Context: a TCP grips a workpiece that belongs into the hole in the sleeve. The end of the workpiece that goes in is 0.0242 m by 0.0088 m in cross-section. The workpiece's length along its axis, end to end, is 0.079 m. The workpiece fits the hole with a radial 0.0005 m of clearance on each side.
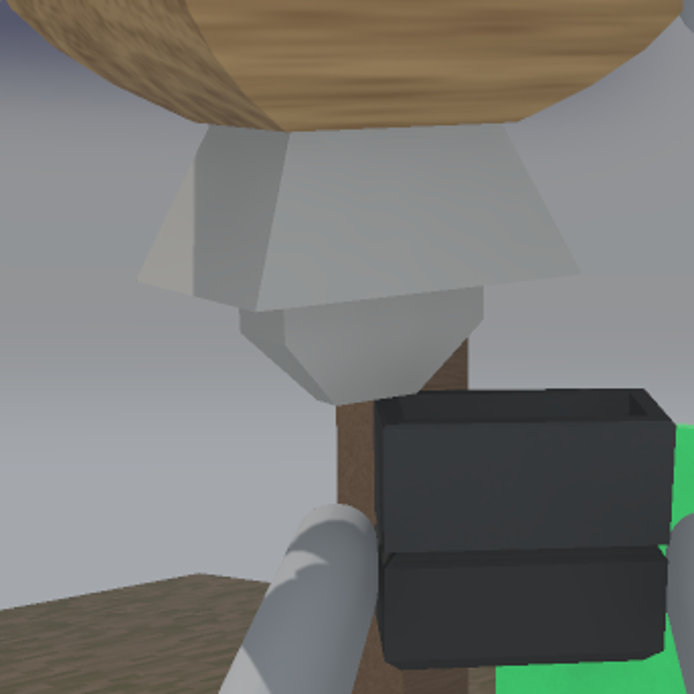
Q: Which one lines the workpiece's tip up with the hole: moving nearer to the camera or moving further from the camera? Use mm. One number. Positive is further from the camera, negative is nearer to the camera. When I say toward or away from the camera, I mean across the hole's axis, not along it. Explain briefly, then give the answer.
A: Tip at (367, 396), hole at (521, 405)
Gap along the axis ≈ 0.2 mm
Pushed straight in, it lands at (367, 398)
Its miss has a component of 4.2 px further from the camera
Scale that way ≈ 2.39 px/mm
Offset = 4.2 / 2.39 = 1.8 mm
=> -1.8
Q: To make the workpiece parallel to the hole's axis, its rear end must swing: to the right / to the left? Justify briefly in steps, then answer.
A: Tip at (367, 396)
30 mm back along its center line: (357, 100)
If it were straight, that would be at (364, 101)
The difference has a component of 8.0 px to the left
At about 10.15 px/mm, that's 8.0 / 10.15 = 0.8 mm
Its rear end leans asin(0.8 / 30) = 2° that way, so its tip points to the right
=> Right
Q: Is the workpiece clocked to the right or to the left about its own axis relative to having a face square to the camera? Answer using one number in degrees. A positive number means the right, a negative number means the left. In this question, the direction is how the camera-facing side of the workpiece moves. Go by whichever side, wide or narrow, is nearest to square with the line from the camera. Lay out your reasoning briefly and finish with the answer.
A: Across its tip, its midline runs from (326, 403) to (407, 390)
Square to the camera, that would run from (318, 397) to (415, 395)
So it's rolled about 33° to the right
=> 33
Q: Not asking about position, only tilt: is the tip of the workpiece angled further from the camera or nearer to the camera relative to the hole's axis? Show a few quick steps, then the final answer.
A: Tip at (367, 396)
30 mm back along its center line: (357, 100)
If it were straight, that would be at (364, 101)
The difference has a component of 1.1 px further from the camera
At about 0.99 px/mm, that's 1.1 / 0.99 = 1.1 mm
Its rear end leans asin(1.1 / 30) = 2° that way, so its tip points nearer to the camera
=> Nearer
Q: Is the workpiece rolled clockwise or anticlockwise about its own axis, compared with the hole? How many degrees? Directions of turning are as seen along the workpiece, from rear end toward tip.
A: 30° anticlockwise
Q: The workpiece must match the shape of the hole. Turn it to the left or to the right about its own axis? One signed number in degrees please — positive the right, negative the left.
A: -30
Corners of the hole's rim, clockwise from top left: (397, 395), (629, 392), (649, 415), (405, 419)
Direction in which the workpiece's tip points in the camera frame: [-0.01, 0.95, 0.32]
